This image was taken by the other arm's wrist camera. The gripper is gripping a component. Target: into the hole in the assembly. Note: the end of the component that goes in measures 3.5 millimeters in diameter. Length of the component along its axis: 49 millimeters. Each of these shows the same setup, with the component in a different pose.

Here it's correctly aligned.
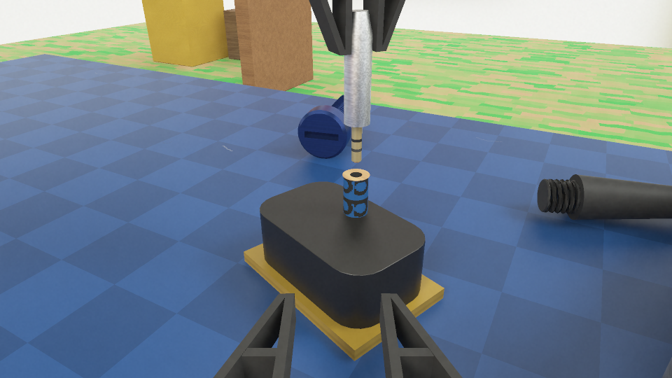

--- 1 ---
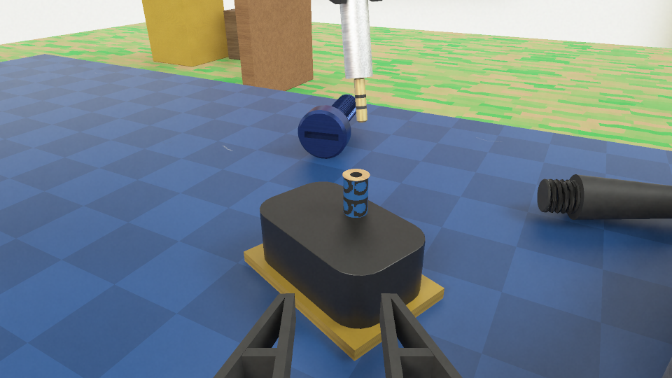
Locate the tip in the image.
(362, 121)

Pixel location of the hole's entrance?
(356, 174)

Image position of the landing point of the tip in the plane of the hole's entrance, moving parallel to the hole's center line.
(361, 179)

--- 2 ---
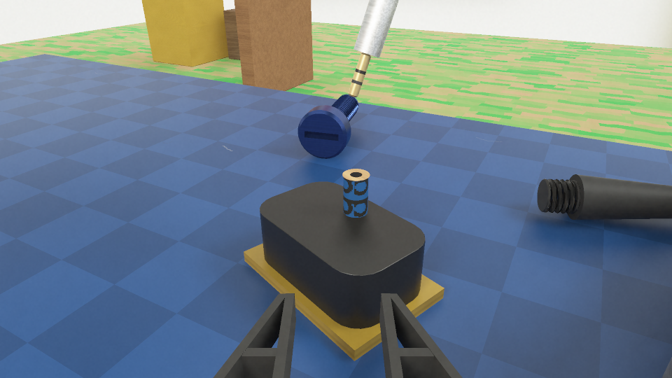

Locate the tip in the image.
(352, 96)

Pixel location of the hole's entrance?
(356, 174)

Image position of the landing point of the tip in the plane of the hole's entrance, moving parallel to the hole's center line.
(351, 172)

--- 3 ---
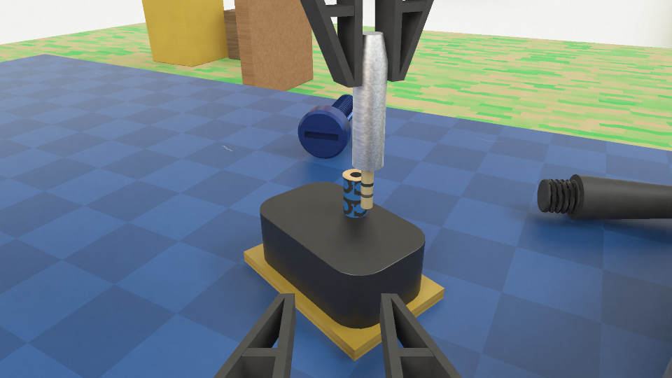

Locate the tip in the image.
(366, 207)

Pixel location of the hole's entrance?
(356, 174)

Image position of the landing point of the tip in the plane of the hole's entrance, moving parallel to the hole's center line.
(366, 217)

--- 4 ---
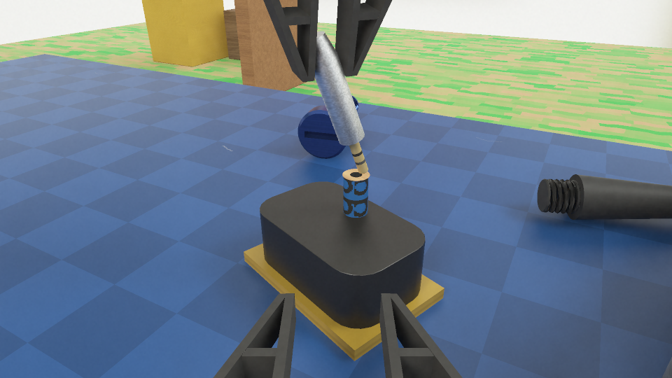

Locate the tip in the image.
(363, 171)

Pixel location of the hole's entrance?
(356, 174)

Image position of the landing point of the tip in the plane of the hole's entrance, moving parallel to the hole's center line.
(363, 178)

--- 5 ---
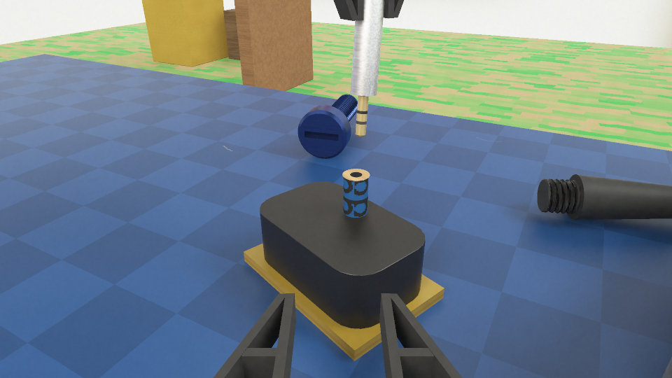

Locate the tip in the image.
(360, 135)

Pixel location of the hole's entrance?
(356, 174)

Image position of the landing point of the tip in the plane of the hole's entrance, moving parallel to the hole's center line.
(359, 174)

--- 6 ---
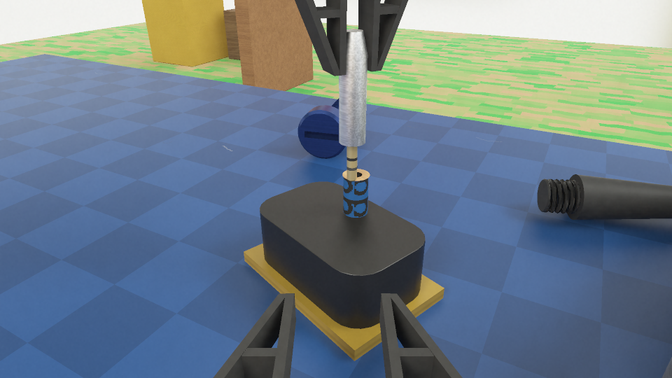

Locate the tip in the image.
(351, 179)

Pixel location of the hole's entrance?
(356, 174)

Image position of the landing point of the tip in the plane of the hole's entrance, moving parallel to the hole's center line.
(351, 180)

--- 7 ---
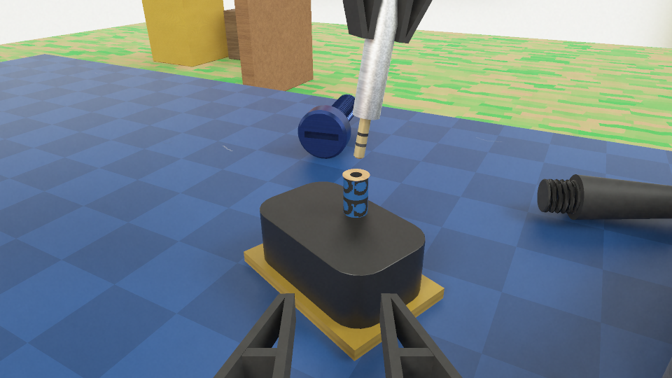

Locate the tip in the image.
(358, 157)

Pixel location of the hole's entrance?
(356, 174)

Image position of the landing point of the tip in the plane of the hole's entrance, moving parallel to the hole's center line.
(358, 184)
